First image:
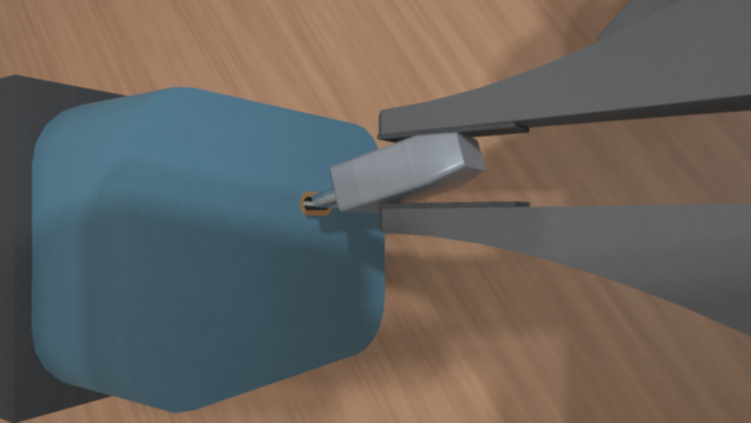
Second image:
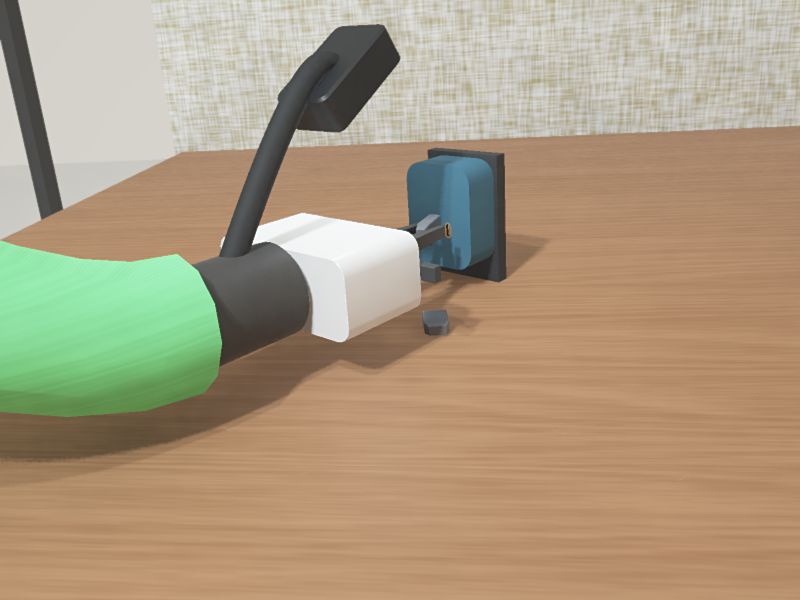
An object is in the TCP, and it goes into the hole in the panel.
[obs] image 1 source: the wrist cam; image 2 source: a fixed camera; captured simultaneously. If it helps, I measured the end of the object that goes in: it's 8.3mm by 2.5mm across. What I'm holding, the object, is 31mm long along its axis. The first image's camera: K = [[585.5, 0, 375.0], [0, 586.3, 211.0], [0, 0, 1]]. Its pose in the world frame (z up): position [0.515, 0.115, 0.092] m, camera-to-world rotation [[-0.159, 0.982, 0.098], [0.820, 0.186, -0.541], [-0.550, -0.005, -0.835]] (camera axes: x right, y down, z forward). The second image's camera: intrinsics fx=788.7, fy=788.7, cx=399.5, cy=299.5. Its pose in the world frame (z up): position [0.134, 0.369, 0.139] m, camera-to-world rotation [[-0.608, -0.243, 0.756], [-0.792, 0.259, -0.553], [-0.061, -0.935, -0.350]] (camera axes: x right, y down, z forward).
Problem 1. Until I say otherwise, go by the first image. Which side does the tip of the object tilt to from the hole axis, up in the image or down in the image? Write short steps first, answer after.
Tip at (324, 201)
30 mm back along its center line: (468, 153)
If it were straight, that would be at (468, 198)
The difference has a component of 45.9 px up in the image
At about 6.06 px/mm, that's 45.9 / 6.06 = 7.6 mm
Its back end leans asin(7.6 / 30) = 15° that way, so its tip points down in the image
Answer: Down
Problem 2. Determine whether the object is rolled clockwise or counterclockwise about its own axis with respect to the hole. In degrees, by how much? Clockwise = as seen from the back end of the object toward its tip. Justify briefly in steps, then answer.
Across its tip, its midline runs from (322, 195) to (325, 208)
Matched to the hole, that would run from (322, 195) to (325, 208)
So it's rolled about 0°
Answer: 0°
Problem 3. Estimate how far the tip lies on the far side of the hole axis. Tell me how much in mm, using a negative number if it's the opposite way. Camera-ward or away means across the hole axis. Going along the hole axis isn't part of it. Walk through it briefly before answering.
The first image: tip at (324, 201), hole at (316, 203)
The second image: tip at (440, 221), hole at (448, 230)
Let g be the gap along the axis, d the offset away from the first image's camera, and s the offset downward in the first image
s ≈ -0.4 mm
In the first image it looks 1.4 mm out along the axis: 0.78 g + 0.63 d = 1.4
In the second image it looks -7.2 mm across the axis (down is positive): 0.93 d - 0.38 s = -7.2
Solving: g = 8.2 mm, d = -7.9 mm
Answer: -7.9
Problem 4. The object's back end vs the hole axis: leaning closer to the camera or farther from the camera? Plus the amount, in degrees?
Farther, 5°
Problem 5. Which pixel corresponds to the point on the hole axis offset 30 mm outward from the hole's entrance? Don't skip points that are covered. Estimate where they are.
(444, 201)
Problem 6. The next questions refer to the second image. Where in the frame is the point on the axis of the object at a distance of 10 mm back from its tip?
(433, 226)
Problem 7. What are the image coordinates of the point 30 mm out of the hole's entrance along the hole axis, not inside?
(419, 241)
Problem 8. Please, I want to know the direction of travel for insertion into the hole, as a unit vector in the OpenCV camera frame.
[0.66, -0.30, 0.69]
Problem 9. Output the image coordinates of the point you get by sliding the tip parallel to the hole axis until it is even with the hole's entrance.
(447, 218)
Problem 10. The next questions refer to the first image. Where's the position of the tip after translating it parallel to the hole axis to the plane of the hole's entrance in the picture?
(291, 202)
